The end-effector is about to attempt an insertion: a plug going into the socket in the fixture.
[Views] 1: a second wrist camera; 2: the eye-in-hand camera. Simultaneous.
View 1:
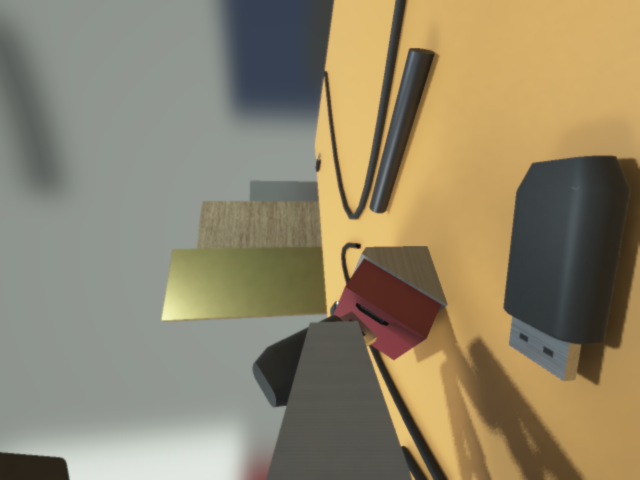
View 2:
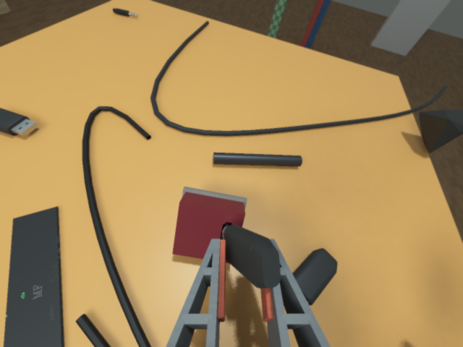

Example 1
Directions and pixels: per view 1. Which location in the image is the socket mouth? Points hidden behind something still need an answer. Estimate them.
(371, 315)
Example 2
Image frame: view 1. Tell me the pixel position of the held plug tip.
(362, 327)
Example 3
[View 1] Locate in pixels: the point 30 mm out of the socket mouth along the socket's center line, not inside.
(332, 383)
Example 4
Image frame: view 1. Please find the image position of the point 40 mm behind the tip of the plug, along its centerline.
(274, 378)
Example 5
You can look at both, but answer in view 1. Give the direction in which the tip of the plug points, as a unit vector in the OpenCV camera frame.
[0.76, -0.20, 0.62]
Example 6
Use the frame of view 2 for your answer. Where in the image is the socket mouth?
(225, 233)
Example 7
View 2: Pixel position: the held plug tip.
(226, 239)
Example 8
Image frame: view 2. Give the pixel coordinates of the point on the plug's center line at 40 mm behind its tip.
(265, 264)
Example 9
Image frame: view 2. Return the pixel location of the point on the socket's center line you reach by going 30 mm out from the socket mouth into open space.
(223, 271)
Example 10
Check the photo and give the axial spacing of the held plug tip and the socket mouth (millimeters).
6.6 mm
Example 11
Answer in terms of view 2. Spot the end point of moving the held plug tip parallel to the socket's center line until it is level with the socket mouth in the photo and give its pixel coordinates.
(226, 232)
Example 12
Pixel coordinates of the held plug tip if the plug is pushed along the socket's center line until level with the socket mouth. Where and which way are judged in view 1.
(370, 313)
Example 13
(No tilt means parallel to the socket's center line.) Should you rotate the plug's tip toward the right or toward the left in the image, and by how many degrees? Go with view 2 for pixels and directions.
Toward the right, 22°
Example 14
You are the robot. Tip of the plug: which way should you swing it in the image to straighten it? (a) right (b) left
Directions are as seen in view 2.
a
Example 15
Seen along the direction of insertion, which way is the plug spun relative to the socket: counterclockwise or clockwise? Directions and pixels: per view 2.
It's spun counterclockwise.
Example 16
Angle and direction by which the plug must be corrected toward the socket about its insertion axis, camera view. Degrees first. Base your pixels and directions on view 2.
11° clockwise
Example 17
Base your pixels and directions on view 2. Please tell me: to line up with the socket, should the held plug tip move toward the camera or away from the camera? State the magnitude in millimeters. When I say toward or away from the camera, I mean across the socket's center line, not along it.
away, 0.4 mm
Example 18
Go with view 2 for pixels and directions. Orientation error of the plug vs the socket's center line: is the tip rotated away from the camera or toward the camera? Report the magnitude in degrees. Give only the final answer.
away, 21°
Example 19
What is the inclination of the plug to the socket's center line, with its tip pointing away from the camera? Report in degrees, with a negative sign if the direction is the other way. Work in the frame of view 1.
+21
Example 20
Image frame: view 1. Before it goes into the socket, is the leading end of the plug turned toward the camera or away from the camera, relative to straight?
away
